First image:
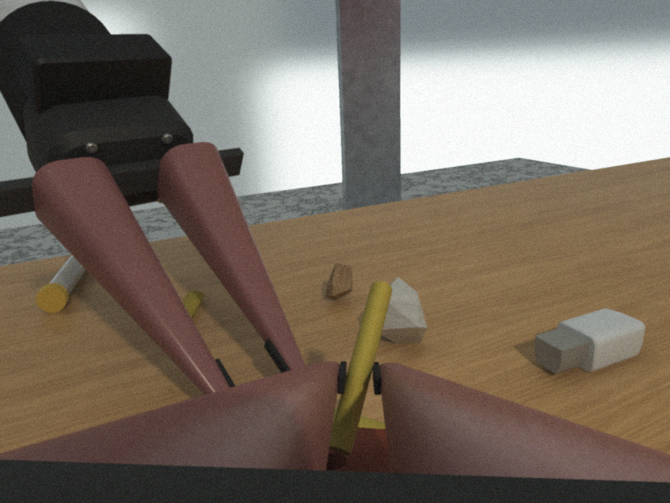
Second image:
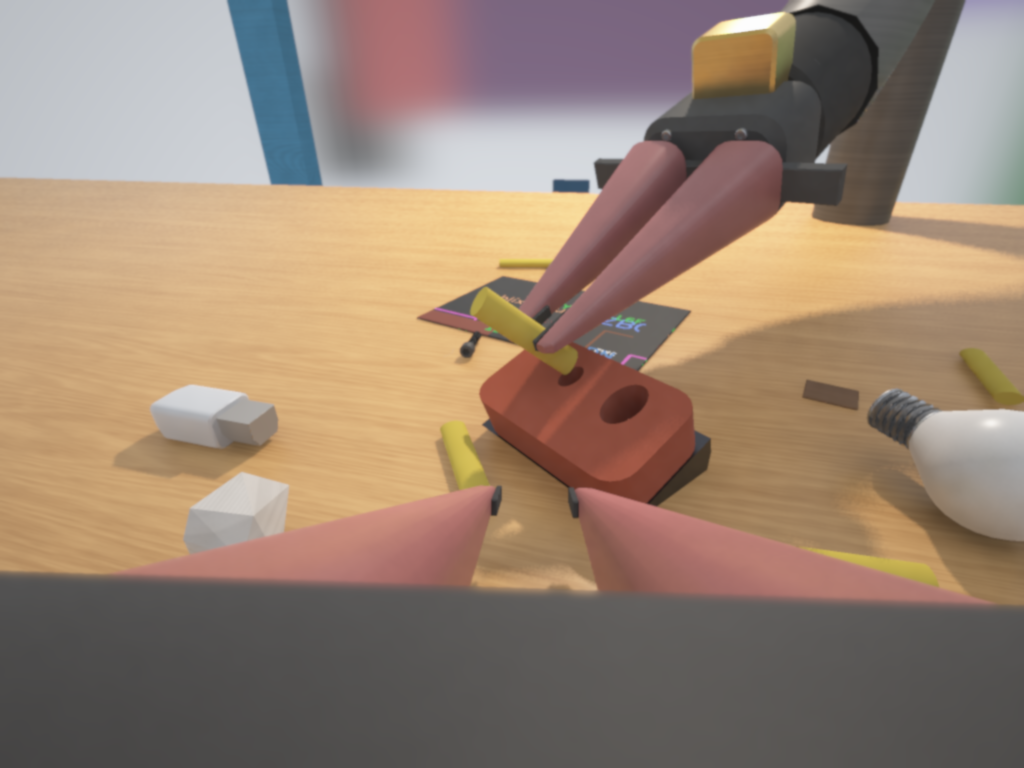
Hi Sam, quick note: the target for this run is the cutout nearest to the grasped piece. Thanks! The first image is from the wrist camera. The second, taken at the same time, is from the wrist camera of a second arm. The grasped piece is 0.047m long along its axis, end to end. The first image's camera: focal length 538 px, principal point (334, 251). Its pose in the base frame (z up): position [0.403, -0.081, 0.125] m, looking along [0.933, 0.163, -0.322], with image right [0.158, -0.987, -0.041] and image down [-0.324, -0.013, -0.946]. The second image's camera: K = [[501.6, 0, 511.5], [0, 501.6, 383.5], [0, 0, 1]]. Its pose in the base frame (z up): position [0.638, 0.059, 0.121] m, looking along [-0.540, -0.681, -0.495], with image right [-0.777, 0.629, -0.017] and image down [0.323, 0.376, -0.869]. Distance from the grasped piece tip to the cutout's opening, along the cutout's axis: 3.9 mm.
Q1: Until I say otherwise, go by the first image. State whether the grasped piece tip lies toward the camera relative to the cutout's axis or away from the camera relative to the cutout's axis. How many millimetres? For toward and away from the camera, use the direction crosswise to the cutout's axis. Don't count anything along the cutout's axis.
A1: toward, 3 mm

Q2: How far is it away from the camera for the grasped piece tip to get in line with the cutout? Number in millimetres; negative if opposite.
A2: 3

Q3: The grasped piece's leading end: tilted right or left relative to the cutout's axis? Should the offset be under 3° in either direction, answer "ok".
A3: left

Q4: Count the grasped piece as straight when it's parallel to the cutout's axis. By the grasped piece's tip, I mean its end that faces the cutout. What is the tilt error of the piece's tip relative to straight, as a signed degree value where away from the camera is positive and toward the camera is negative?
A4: -27.0°

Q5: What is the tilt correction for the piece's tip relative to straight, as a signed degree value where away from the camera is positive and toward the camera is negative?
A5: +27.0°

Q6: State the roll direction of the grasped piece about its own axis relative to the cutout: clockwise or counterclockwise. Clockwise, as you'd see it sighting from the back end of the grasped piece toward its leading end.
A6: counterclockwise
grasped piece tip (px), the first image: (338, 450)
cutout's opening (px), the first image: (331, 461)
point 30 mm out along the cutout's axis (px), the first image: (333, 346)
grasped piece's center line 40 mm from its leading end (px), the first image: (376, 309)
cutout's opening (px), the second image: (570, 376)
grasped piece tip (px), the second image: (569, 362)
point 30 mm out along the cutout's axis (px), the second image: (553, 313)
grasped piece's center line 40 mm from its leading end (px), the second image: (494, 311)
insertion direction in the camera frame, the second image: [0.28, 0.71, 0.65]
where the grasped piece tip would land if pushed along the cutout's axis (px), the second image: (571, 369)
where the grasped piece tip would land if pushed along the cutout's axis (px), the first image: (338, 465)
